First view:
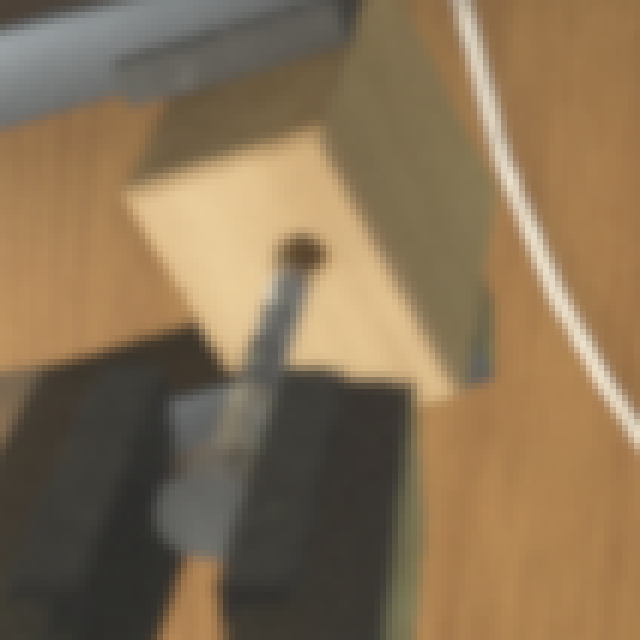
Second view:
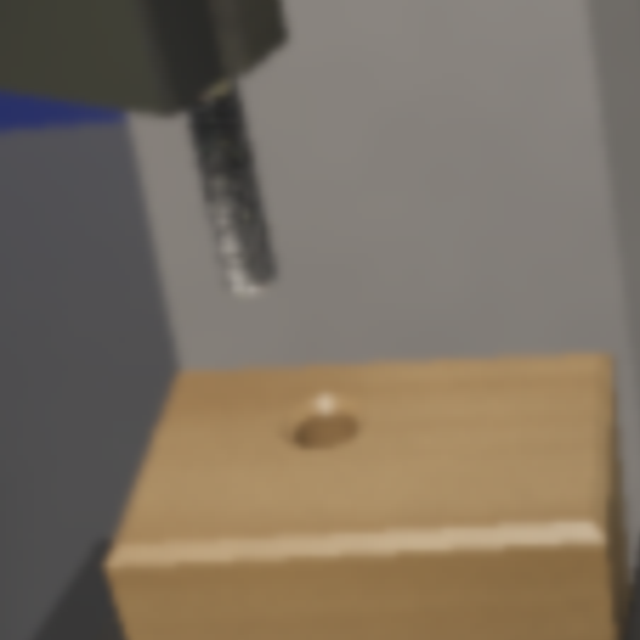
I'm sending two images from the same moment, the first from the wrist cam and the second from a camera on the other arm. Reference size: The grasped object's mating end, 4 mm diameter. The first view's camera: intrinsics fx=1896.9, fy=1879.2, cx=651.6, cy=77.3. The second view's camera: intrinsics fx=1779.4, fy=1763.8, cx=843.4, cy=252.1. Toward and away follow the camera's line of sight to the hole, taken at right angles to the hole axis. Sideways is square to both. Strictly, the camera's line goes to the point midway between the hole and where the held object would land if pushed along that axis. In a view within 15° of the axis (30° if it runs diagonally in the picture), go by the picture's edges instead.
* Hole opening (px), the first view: [303, 259]
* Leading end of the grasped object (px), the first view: [289, 286]
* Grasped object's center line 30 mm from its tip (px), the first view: [218, 502]
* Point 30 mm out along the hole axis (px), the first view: [243, 451]
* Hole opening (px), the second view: [324, 422]
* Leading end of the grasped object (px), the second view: [250, 280]
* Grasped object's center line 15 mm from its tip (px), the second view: [213, 105]
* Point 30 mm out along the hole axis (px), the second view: [255, 79]
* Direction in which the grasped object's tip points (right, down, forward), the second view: [-0.01, 0.82, 0.57]
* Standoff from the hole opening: 0.012 m
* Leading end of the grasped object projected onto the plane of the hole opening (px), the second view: [277, 402]
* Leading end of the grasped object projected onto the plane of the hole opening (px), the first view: [310, 219]
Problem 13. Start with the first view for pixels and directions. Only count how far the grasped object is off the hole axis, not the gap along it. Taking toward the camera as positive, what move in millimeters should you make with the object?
-5 mm
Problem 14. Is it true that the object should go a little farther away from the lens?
Yes
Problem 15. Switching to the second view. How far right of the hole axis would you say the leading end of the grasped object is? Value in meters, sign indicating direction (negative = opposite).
-0.003
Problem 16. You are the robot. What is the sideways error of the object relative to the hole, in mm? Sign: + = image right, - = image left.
-3 mm
